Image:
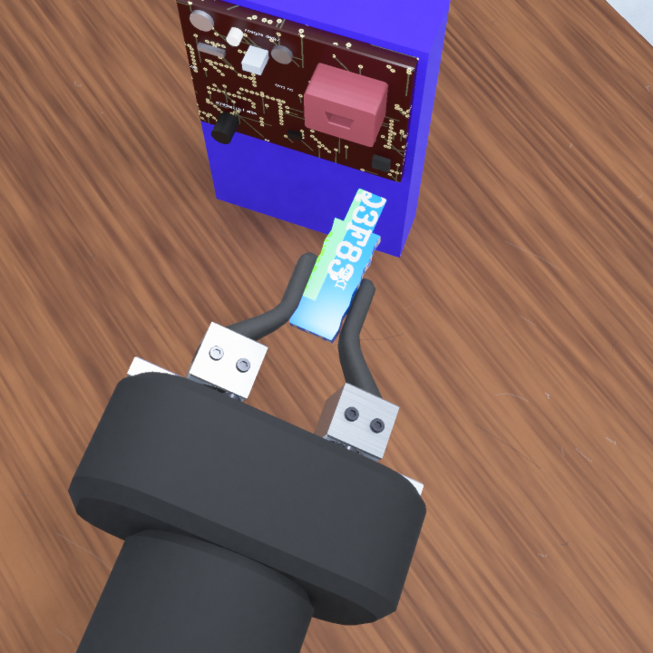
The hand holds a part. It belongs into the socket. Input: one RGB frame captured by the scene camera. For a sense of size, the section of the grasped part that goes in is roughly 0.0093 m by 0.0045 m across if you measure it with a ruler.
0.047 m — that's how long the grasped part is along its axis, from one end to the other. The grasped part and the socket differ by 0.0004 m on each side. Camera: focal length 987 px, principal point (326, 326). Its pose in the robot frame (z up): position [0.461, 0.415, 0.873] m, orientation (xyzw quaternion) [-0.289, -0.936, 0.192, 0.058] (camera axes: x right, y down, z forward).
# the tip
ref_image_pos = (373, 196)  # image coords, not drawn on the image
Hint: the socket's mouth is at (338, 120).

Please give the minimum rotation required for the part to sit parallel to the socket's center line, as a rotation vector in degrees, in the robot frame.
[7, -9, 4]
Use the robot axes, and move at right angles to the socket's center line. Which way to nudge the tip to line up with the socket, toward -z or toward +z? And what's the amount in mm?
-z, 4.5 mm
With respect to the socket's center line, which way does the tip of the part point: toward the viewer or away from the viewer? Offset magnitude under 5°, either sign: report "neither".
toward
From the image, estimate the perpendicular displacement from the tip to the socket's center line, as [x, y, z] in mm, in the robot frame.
[11.8, -16.5, -4.5]
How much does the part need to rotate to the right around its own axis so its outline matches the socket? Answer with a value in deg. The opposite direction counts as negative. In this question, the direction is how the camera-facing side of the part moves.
-1
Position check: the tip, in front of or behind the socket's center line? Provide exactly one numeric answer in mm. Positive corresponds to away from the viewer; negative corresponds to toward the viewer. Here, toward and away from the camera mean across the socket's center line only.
-8.2
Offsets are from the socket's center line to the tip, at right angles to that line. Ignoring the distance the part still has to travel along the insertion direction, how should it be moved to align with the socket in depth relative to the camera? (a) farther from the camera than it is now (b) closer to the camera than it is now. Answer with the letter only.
a
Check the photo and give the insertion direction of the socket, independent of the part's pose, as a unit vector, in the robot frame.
[-0.81, -0.58, 0.00]
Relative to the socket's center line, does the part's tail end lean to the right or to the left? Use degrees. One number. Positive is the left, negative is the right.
2
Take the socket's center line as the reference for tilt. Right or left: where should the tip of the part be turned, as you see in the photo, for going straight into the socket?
left
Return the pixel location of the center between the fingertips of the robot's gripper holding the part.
(338, 270)
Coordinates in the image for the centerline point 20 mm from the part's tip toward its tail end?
(346, 254)
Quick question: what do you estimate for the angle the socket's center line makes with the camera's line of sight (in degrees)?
57°
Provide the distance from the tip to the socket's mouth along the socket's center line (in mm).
25.4 mm
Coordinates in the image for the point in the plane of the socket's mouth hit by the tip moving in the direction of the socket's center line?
(399, 131)
